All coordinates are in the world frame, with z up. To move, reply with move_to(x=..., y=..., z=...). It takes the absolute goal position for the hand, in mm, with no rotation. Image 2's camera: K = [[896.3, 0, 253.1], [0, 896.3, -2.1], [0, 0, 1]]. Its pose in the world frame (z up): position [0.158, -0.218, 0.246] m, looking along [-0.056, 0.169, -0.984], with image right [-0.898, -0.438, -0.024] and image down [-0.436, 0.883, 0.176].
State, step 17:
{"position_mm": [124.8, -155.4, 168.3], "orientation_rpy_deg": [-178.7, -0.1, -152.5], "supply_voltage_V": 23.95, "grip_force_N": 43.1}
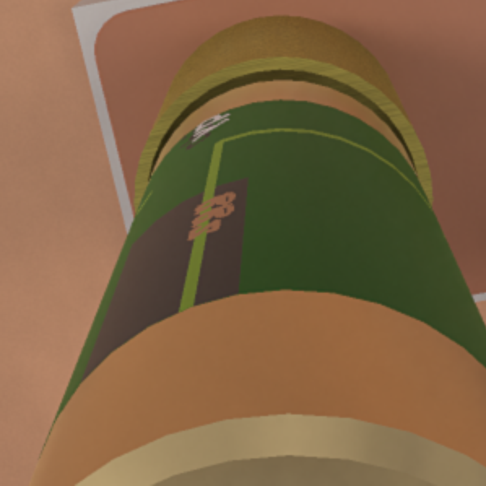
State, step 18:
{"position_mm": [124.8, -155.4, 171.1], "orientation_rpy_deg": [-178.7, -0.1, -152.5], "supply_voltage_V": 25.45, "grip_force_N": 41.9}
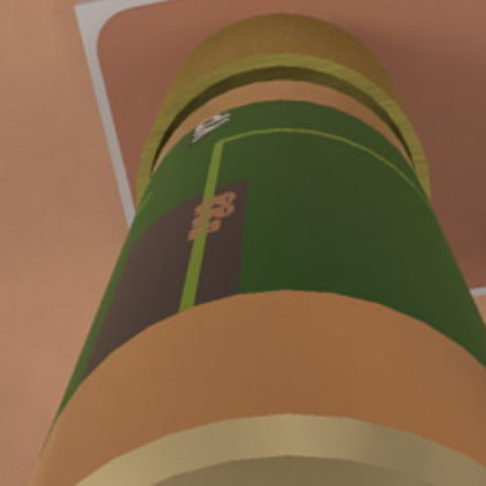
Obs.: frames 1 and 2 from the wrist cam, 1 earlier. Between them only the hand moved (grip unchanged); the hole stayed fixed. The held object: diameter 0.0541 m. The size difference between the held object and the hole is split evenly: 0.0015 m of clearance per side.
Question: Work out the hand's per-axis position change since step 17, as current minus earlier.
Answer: [0.0, 0.0, 2.8]

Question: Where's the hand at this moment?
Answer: [124.8, -155.4, 171.1]

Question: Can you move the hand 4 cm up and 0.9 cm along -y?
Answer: move_to(x=124.8, y=-164.4, z=211.1)

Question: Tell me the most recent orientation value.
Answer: [-178.7, -0.1, -152.5]
